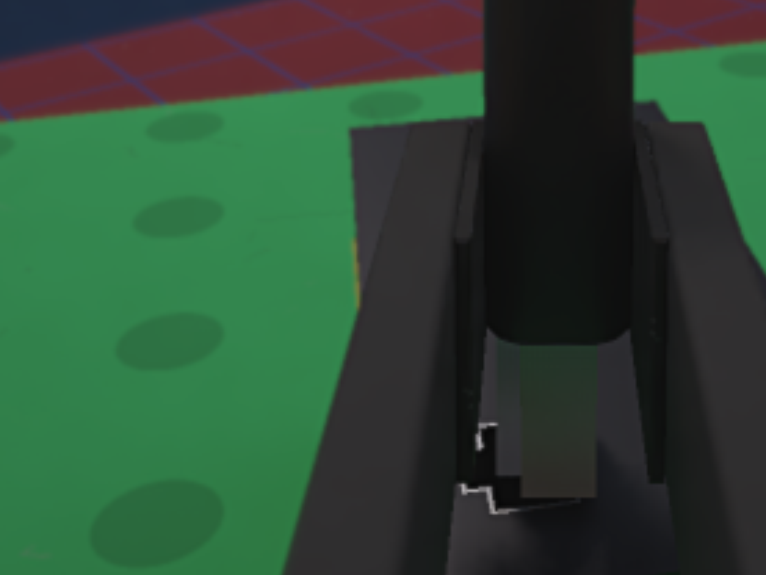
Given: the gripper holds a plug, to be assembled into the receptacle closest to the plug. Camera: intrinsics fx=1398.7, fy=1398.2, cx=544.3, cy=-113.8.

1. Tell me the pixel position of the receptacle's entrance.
[525, 462]
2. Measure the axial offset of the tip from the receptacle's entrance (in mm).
0.7 mm
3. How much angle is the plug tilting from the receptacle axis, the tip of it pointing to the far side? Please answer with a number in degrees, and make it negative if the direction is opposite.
-5
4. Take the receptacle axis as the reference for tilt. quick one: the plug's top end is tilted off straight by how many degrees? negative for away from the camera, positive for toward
-5°
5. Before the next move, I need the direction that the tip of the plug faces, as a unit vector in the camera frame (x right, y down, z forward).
[0.00, 0.99, 0.16]
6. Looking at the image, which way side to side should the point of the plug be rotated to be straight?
Right
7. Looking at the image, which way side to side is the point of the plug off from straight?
Left
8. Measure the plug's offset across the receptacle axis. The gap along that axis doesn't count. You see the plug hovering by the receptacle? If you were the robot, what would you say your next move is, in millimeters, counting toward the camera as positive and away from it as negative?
-1.1 mm
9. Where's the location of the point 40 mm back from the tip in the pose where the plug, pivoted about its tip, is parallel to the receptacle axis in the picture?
[546, 52]
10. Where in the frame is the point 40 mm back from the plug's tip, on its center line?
[558, 40]
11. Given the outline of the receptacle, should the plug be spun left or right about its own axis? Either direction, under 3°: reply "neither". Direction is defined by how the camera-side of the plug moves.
right
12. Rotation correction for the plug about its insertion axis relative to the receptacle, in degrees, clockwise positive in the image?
-9
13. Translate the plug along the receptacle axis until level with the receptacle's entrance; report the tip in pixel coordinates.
[557, 468]
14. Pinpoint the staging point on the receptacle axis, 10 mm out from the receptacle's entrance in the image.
[522, 366]
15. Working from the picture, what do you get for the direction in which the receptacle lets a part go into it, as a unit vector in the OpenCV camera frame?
[0.03, 0.97, 0.24]
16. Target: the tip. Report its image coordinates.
[557, 462]
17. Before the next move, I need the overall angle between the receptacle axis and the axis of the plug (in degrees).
5°
